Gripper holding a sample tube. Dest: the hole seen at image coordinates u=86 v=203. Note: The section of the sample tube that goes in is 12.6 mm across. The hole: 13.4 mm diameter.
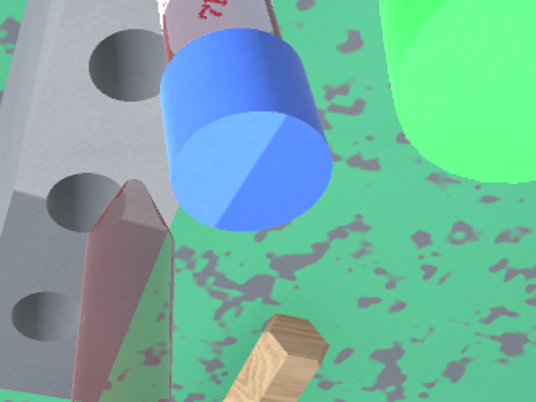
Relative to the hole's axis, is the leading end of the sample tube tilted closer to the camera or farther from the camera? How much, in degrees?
5° closer
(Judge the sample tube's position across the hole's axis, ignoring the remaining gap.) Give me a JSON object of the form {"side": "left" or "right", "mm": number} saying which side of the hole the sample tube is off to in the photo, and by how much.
{"side": "right", "mm": 7.7}
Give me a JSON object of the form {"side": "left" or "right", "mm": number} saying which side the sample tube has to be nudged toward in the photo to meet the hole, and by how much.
{"side": "left", "mm": 7.7}
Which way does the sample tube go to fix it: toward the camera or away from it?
Away from the camera, 13.3 mm.
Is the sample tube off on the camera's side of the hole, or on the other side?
the camera's side
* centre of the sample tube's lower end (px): (134, 186)
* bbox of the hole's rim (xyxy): [46, 173, 126, 232]
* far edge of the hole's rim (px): (88, 232)
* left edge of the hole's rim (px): (46, 205)
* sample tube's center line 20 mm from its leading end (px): (127, 292)
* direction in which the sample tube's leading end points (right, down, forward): [0.14, -0.70, 0.70]
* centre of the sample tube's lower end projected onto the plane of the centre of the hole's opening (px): (129, 138)
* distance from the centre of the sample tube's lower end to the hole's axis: 1.53 cm
